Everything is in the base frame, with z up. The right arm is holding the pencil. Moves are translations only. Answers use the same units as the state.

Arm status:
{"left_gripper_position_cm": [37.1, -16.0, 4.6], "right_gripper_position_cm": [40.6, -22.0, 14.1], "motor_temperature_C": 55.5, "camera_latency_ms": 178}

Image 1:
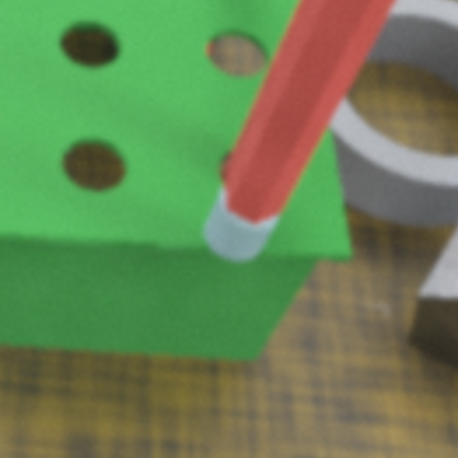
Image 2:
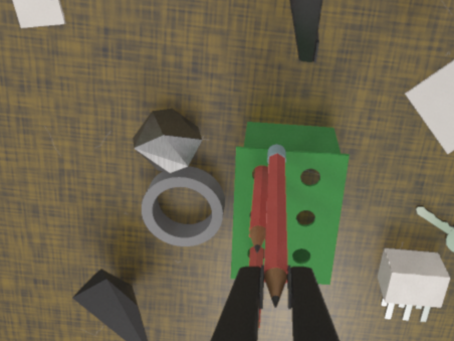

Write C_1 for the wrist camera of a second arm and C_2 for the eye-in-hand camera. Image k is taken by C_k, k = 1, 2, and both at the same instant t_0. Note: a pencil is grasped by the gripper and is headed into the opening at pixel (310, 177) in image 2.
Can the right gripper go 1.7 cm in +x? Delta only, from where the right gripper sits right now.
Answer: [1.7, 0.0, 0.0]
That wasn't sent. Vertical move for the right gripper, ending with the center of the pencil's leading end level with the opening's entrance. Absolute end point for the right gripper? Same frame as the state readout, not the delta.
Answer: [40.6, -22.0, 13.4]
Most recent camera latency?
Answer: 178 ms
